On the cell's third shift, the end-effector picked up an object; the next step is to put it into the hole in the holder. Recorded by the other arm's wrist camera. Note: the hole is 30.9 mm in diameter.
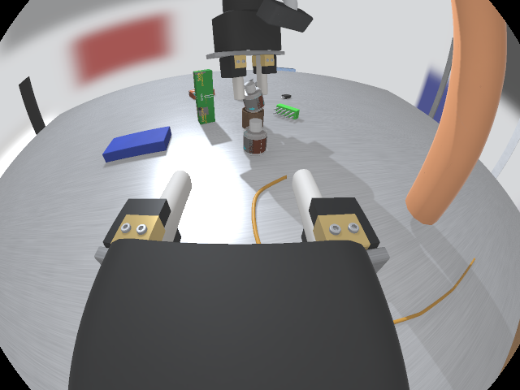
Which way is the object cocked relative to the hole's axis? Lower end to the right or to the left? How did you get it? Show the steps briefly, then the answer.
Lower end at (255, 107)
30 mm back along its center line: (251, 90)
If it were straight, that would be at (256, 88)
The difference has a component of 5.1 px to the left
At about 0.72 px/mm, that's 5.1 / 0.72 = 7.1 mm
Its upper end leans asin(7.1 / 30) = 14° that way, so its lower end points to the right
Final answer: right
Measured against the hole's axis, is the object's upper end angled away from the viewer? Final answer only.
no
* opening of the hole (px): (253, 109)
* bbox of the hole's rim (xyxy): [242, 106, 263, 113]
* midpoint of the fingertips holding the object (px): (251, 96)
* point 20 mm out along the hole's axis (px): (253, 96)
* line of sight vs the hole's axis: 69°
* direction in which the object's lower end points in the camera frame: [0.19, 0.47, 0.86]
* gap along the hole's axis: 4.4 mm
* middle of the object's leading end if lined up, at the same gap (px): (253, 106)
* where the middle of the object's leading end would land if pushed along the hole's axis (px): (255, 110)
